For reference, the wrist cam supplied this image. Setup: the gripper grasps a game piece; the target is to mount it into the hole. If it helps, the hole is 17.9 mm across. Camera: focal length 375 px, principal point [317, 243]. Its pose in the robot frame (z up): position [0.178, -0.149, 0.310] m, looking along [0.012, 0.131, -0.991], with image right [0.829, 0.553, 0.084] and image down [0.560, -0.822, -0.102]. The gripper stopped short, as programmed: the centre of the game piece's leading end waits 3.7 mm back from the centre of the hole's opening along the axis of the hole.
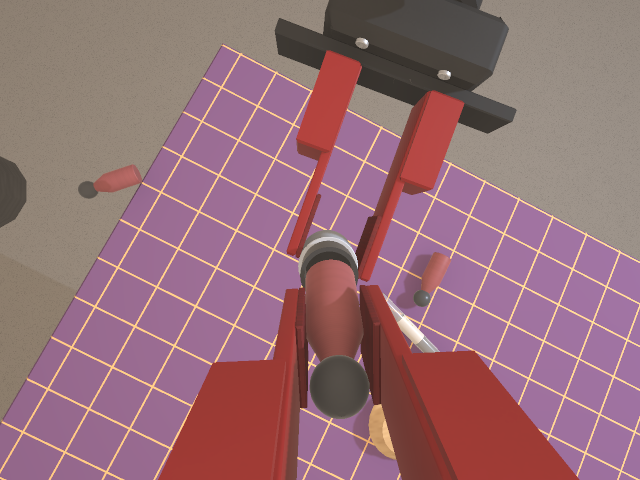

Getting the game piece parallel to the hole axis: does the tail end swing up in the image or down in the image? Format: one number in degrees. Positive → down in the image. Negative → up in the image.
-26
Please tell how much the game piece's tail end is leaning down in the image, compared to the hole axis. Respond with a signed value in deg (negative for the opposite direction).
26
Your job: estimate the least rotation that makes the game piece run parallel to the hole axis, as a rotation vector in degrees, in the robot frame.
[-20, -16, -3]
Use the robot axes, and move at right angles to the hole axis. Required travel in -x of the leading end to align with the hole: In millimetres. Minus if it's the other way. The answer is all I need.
0.1
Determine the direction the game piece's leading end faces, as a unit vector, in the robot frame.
[-0.33, 0.56, -0.76]
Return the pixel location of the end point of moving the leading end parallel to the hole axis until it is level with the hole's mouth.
[329, 275]
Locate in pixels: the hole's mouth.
[329, 275]
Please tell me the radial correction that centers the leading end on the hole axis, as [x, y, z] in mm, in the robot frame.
[-0.1, -0.1, 0.0]
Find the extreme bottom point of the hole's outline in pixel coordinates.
[329, 299]
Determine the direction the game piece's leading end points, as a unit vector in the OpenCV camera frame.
[-0.03, -0.57, 0.82]
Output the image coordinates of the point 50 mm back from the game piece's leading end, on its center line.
[341, 410]
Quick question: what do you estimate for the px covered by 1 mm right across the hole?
2.8
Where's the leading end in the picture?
[329, 278]
